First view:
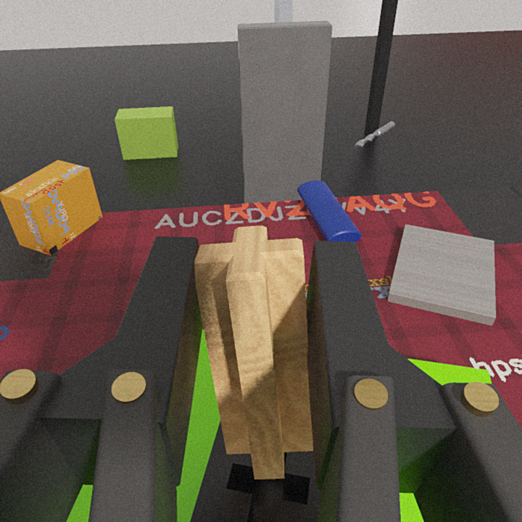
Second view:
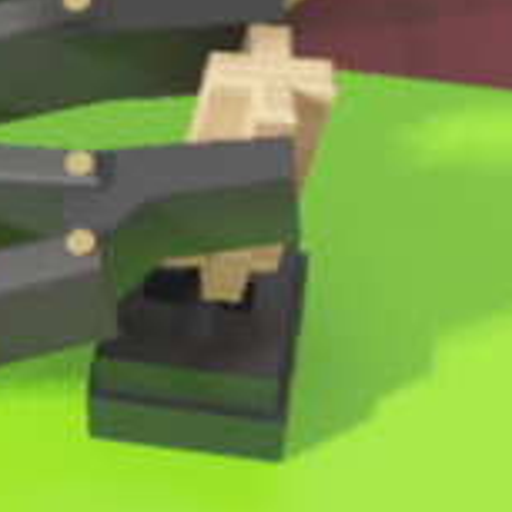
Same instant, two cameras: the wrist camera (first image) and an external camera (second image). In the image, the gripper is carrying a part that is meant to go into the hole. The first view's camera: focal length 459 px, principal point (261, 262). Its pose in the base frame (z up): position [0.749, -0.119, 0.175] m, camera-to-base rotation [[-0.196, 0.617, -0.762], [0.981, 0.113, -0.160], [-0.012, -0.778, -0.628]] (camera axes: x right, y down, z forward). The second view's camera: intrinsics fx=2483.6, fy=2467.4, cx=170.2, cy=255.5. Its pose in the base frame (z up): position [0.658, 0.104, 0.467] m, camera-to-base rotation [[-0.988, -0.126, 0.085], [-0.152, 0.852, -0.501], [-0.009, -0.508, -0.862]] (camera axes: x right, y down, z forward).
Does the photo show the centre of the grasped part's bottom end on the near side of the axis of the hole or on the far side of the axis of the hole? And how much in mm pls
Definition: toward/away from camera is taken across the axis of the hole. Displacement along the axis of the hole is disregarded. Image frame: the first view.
Far side, 3.4 mm
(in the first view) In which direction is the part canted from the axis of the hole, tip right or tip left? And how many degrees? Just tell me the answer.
Right, 4°
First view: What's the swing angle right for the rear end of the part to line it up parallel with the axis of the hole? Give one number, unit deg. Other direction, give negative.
4
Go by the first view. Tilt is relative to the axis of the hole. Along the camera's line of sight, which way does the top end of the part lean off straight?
Away from the camera
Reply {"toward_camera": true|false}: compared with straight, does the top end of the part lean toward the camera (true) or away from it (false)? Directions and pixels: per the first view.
{"toward_camera": false}
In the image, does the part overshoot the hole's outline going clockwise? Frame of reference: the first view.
No.
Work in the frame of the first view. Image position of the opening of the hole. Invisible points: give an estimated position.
(268, 483)
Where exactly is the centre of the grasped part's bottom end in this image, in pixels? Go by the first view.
(270, 443)
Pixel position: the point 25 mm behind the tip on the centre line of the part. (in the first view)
(261, 368)
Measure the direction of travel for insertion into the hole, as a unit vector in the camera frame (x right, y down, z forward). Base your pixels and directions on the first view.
[0.01, 0.78, 0.63]
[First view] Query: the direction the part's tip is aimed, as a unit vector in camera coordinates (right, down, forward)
[0.09, 0.87, 0.48]
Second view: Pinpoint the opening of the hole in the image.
(199, 290)
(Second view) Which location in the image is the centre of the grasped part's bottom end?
(217, 255)
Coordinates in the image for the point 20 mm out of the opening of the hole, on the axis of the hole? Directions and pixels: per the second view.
(199, 237)
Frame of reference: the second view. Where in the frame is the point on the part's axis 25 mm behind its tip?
(241, 176)
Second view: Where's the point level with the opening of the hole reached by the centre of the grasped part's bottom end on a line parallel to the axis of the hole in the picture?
(217, 292)
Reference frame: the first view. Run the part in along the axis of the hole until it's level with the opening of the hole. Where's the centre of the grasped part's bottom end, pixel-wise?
(270, 470)
